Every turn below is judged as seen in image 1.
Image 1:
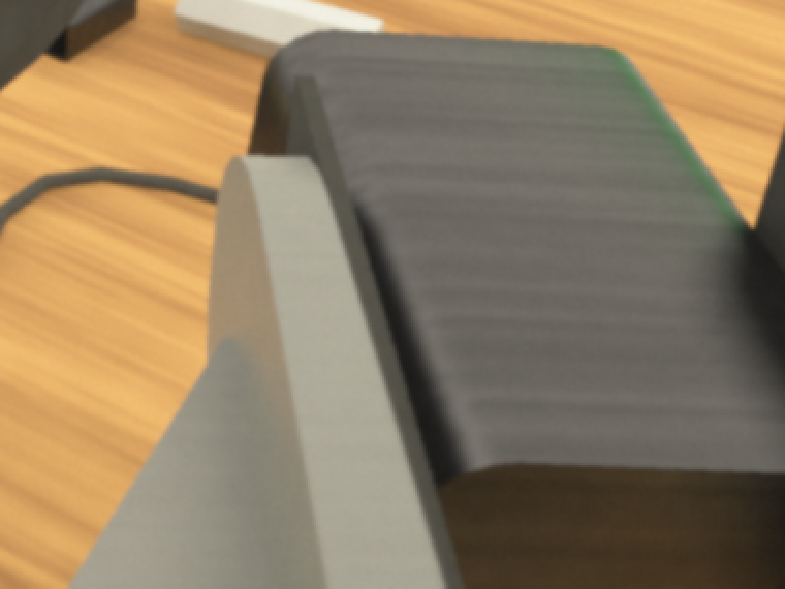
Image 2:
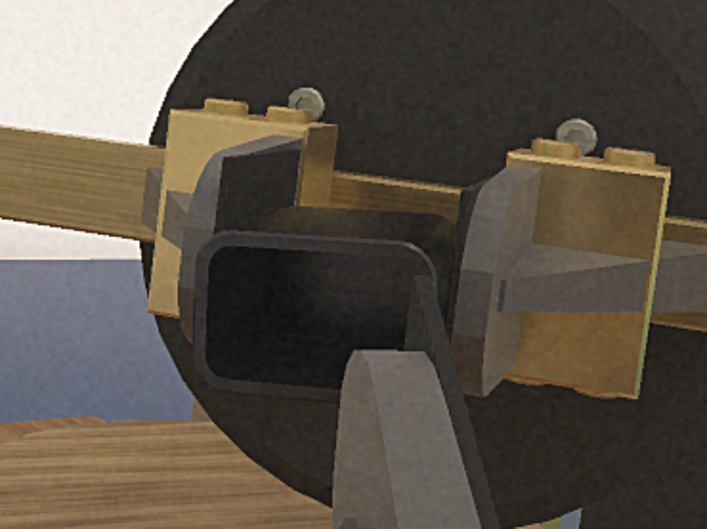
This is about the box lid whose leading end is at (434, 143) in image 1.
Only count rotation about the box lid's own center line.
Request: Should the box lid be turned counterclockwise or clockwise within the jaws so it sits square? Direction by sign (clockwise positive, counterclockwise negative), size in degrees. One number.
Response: -5
